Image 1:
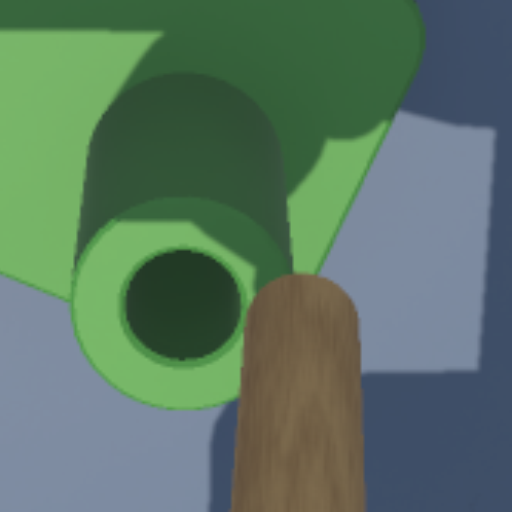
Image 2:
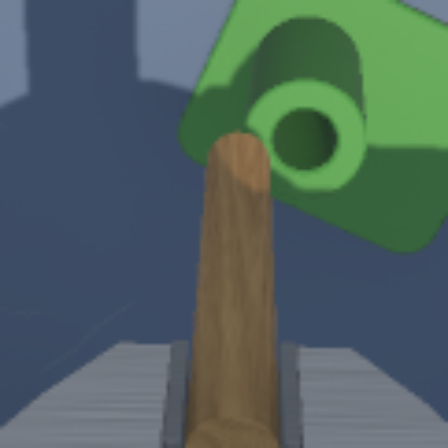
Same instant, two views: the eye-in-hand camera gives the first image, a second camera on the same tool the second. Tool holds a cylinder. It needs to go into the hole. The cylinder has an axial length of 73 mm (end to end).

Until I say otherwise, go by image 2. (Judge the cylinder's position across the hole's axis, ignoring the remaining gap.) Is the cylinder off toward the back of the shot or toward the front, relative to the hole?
Toward the back

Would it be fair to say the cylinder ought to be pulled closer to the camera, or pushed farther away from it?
pulled

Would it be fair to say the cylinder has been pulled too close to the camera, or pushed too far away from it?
pushed

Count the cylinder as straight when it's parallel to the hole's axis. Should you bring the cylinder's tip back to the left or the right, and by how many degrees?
The right, 3°

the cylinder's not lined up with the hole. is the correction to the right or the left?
to the right
